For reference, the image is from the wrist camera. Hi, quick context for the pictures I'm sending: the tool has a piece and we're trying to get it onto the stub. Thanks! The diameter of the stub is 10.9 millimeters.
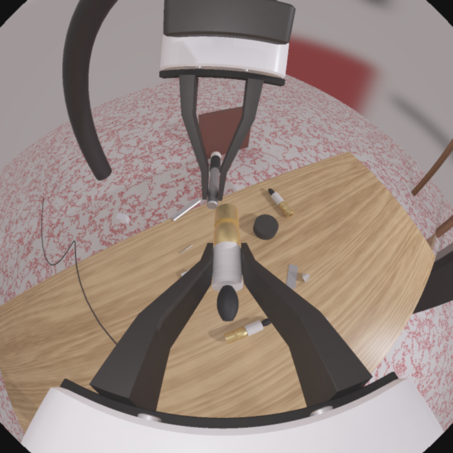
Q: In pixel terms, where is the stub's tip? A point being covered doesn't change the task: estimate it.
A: [212, 205]
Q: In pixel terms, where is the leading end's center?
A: [226, 212]
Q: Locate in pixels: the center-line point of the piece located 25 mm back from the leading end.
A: [226, 234]
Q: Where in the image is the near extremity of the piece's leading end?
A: [227, 203]
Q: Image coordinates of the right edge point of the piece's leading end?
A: [238, 212]
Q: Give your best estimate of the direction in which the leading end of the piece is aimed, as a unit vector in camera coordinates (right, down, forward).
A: [-0.01, -0.74, 0.67]
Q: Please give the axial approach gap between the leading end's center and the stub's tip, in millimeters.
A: 13.4
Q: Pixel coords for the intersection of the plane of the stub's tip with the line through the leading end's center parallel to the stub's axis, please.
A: [226, 202]
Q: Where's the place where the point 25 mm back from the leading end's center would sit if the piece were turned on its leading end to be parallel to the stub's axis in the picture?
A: [226, 234]
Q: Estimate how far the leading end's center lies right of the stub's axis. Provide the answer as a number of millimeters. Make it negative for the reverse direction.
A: 13.2
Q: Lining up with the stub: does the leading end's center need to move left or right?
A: Left
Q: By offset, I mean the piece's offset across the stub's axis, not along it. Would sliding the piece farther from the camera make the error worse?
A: No
